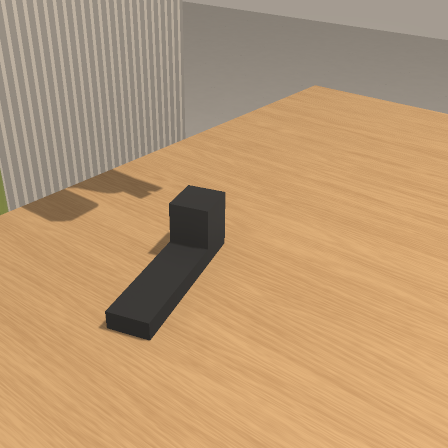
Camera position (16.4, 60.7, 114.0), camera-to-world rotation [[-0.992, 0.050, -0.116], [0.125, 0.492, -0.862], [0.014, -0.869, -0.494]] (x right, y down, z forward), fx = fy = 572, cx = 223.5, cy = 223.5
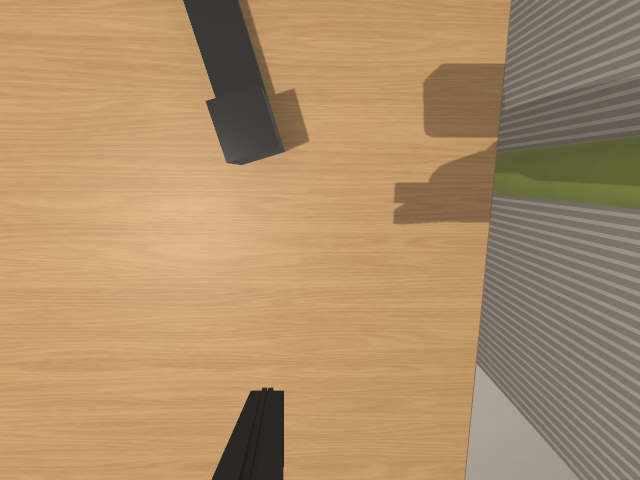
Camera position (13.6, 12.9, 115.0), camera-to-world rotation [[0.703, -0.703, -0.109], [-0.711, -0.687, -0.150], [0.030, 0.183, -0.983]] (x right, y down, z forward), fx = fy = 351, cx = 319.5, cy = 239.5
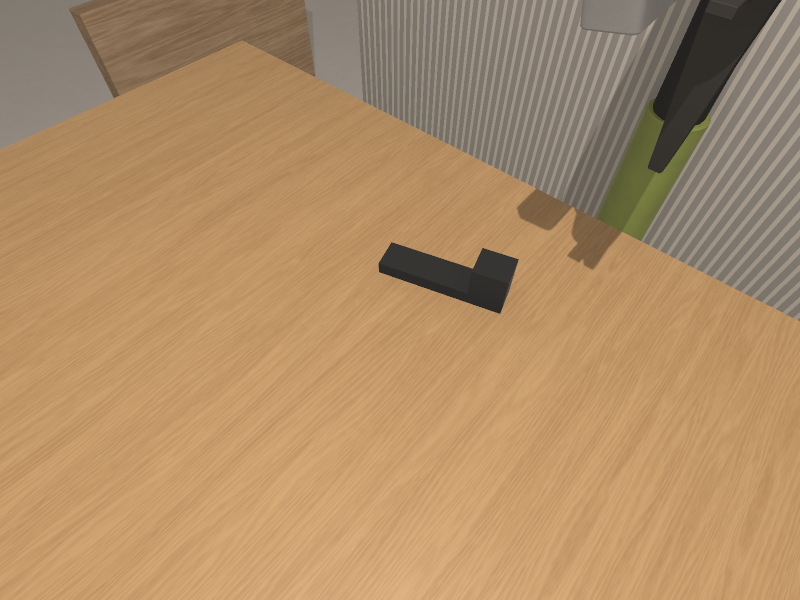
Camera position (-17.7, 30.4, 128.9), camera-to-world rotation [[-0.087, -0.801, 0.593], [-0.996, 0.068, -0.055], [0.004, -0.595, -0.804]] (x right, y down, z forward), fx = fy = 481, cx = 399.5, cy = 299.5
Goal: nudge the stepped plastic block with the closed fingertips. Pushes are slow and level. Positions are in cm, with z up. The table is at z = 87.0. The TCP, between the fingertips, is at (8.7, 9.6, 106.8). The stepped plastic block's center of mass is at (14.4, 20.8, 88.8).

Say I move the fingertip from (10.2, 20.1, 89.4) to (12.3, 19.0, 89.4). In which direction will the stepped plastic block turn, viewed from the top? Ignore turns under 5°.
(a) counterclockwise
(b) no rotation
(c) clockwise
a
